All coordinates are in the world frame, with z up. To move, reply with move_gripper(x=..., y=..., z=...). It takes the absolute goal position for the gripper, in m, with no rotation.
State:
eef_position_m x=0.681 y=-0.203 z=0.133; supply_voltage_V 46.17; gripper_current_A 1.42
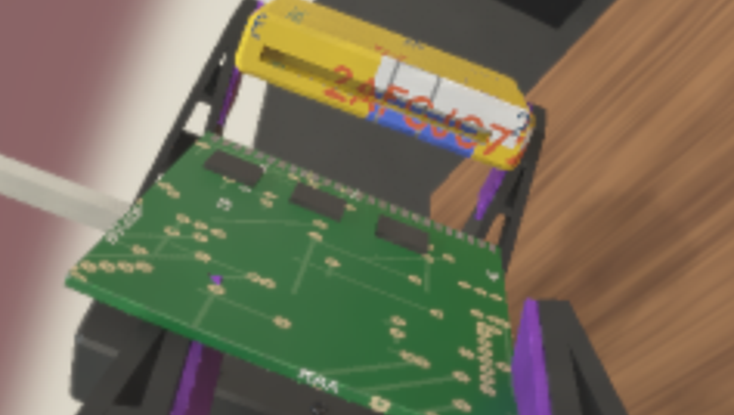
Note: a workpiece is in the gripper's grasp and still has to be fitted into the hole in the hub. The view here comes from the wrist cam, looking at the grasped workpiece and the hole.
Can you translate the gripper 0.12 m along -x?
move_gripper(x=0.561, y=-0.203, z=0.133)

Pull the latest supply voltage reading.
46.17 V
